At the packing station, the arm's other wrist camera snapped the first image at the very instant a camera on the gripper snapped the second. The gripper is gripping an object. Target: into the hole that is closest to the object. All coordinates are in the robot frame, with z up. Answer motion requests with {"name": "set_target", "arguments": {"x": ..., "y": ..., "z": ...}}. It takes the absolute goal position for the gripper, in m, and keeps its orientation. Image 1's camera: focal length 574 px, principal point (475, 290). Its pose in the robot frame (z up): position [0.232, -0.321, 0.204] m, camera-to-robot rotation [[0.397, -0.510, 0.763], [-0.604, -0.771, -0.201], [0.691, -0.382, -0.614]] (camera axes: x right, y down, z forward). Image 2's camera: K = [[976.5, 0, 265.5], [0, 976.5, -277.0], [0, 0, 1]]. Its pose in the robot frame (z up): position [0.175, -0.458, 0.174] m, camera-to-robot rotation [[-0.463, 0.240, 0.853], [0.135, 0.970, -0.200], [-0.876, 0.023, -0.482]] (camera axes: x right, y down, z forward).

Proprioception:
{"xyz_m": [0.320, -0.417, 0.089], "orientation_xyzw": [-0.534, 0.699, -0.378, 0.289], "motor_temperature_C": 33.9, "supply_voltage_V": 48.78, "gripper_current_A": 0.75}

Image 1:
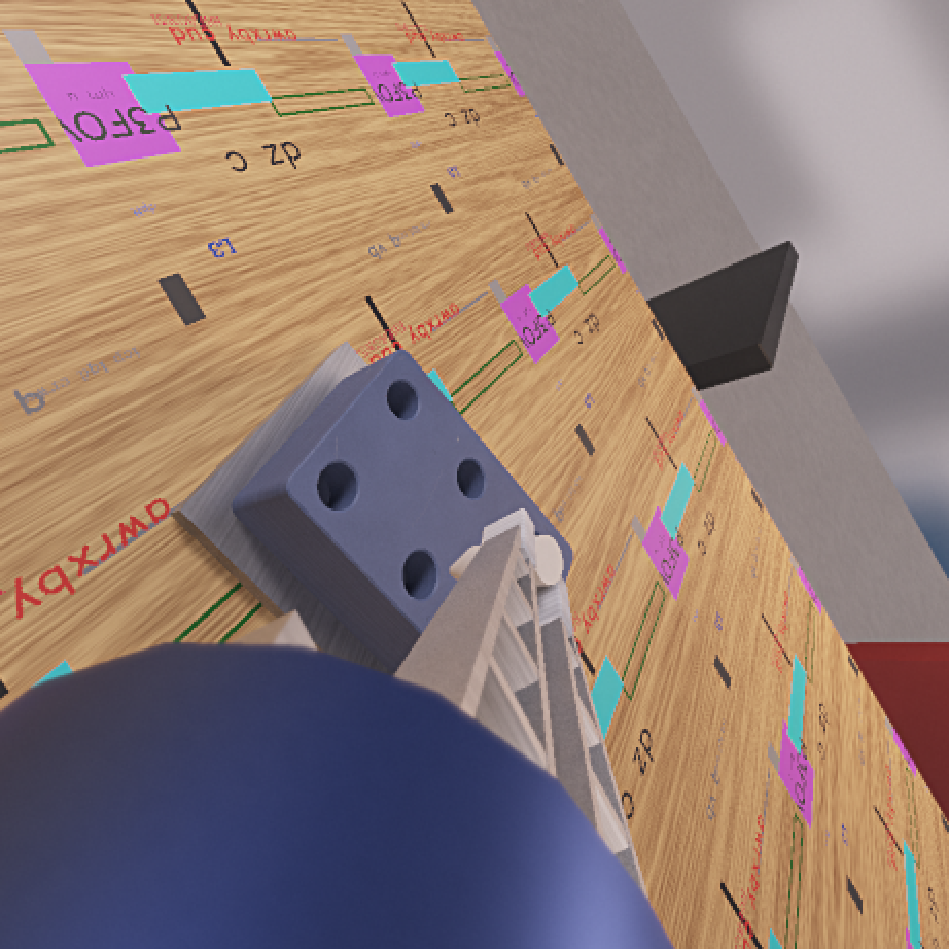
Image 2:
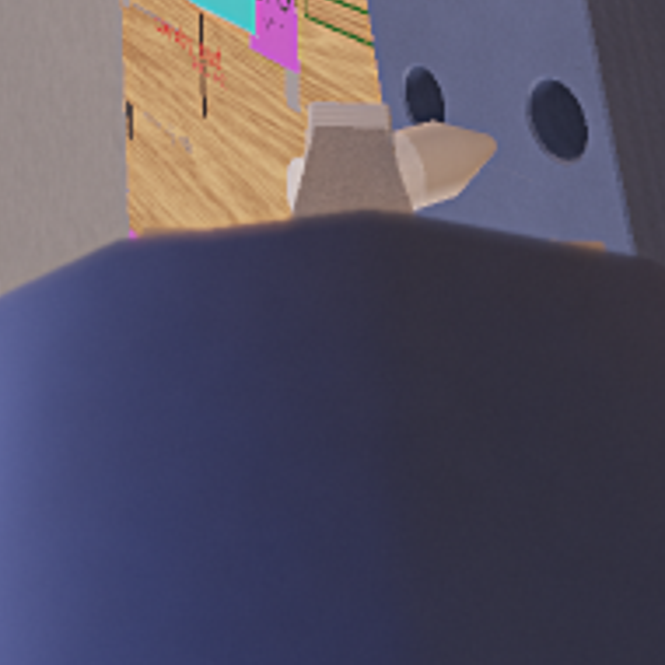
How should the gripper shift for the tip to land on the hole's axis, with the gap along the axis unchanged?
{"name": "set_target", "arguments": {"x": 0.321, "y": -0.418, "z": 0.089}}
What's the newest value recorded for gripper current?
0.75 A
